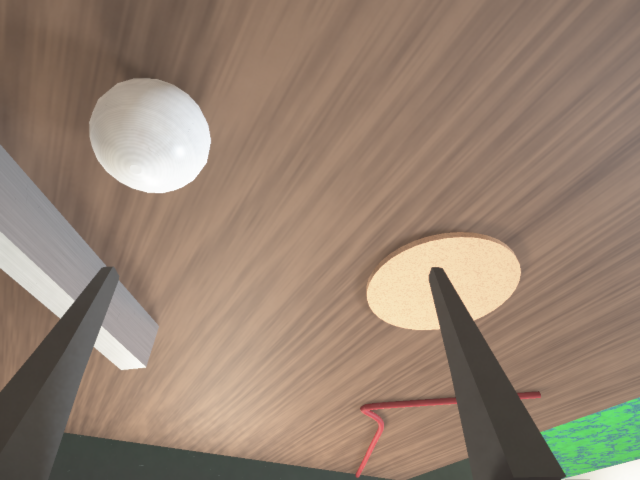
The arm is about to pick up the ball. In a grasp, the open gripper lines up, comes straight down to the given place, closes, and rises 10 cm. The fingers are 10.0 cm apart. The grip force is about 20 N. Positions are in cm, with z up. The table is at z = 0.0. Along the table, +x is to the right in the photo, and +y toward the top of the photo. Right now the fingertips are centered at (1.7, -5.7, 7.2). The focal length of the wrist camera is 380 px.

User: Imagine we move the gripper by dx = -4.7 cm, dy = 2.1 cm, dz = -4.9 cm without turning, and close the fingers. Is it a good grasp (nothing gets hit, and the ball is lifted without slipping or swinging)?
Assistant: Yes.

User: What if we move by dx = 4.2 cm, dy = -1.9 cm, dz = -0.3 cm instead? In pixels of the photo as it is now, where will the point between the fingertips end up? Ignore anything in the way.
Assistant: (396, 296)

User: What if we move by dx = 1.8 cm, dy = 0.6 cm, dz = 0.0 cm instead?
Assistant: (332, 257)
